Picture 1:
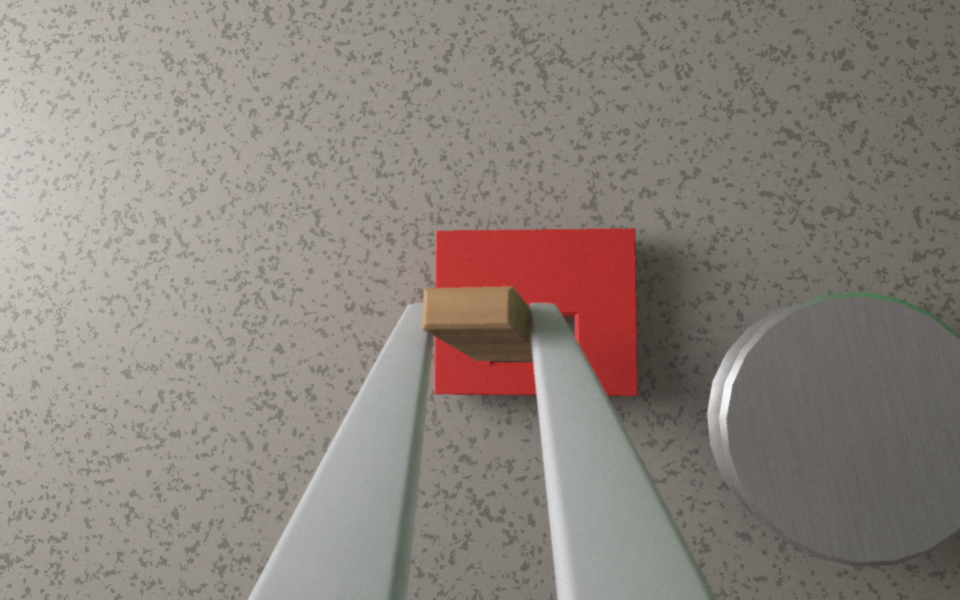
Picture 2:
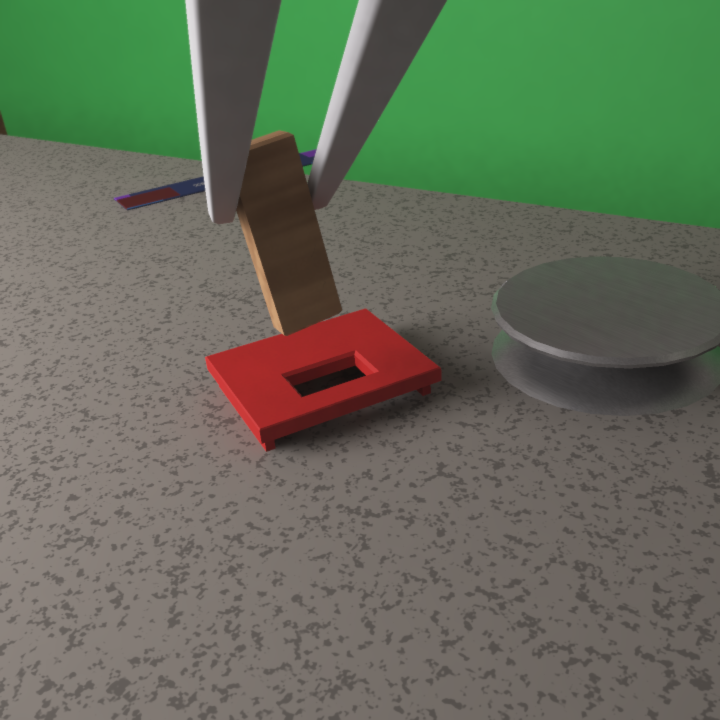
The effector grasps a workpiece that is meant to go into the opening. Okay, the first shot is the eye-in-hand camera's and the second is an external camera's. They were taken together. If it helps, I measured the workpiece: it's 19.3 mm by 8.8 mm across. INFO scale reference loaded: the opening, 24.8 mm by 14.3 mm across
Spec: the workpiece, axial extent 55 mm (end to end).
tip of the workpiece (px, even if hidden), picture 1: (511, 345)
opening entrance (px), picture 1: (534, 339)
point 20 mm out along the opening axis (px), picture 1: (532, 336)
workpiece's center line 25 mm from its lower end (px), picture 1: (494, 330)
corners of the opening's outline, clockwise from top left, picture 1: (493, 315), (575, 315), (575, 362), (493, 362)
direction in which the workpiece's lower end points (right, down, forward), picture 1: [0.21, 0.21, 0.96]
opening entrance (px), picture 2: (329, 372)
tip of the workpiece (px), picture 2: (308, 321)
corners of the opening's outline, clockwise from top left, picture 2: (284, 374), (354, 352), (374, 370), (303, 394)
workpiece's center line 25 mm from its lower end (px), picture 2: (285, 243)
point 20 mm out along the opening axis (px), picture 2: (323, 316)
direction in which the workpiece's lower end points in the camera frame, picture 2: [0.24, 0.86, 0.44]
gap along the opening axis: 21 mm
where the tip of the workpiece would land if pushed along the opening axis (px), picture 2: (316, 381)
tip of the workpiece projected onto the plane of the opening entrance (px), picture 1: (515, 346)

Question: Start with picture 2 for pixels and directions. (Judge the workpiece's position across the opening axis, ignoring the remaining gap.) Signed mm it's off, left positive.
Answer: 5 mm

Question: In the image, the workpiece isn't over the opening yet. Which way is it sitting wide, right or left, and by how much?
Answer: Left, 5 mm

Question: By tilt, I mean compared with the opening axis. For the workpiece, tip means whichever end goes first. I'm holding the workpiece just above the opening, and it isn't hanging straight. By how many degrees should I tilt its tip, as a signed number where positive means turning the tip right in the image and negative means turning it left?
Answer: -9°

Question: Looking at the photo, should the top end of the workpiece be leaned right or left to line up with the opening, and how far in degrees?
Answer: Right, 9°

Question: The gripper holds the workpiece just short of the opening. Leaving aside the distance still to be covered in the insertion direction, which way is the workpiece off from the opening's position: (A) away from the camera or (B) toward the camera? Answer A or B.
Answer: B

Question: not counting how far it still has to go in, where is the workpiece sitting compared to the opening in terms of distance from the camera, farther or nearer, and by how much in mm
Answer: nearer, 4 mm

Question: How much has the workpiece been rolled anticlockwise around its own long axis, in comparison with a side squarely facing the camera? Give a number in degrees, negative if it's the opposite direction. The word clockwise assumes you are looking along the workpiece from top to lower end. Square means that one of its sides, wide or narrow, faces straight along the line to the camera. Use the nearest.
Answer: 17

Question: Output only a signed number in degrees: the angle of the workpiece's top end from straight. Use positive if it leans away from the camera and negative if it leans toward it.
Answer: 4

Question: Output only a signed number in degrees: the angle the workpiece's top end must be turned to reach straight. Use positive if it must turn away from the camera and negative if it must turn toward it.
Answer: -4
